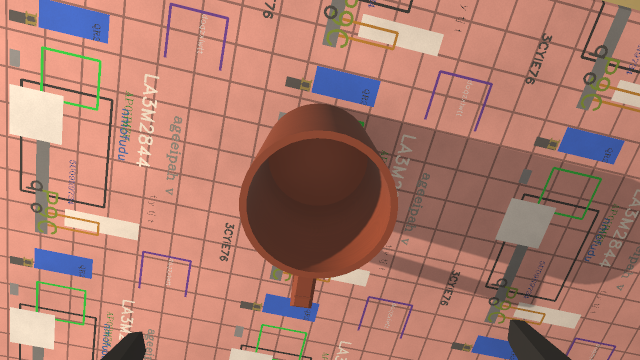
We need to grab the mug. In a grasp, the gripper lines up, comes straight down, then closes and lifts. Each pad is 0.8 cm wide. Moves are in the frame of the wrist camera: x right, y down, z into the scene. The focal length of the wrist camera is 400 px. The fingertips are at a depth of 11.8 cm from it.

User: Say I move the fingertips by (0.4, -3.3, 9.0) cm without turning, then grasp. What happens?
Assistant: It's held firmly, and lifts cleanly.

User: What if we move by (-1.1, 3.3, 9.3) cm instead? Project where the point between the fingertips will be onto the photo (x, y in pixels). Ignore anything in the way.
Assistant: (302, 329)

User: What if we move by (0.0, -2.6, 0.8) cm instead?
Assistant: (325, 242)

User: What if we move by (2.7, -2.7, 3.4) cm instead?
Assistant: (395, 231)

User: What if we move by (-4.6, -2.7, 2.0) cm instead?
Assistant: (193, 235)
